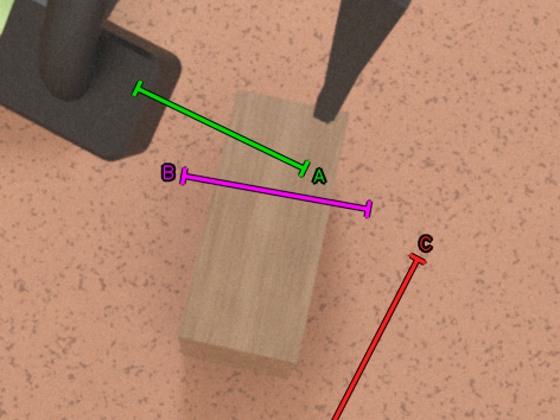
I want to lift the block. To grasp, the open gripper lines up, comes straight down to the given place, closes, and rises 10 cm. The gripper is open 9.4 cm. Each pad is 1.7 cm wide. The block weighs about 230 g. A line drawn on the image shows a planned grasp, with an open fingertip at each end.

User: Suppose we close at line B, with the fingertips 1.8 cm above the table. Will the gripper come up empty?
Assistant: No.
